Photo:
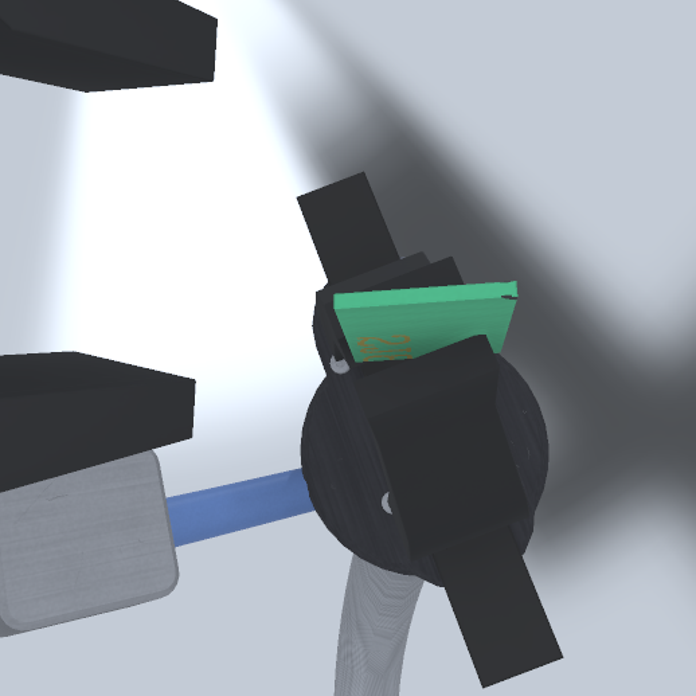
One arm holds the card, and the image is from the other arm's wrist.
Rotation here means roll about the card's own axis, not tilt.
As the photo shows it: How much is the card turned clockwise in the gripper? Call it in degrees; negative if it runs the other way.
+18
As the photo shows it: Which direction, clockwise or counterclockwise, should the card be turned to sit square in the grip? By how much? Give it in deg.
18 degrees counterclockwise
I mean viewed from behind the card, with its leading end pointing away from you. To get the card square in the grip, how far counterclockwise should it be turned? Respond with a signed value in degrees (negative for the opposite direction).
-18
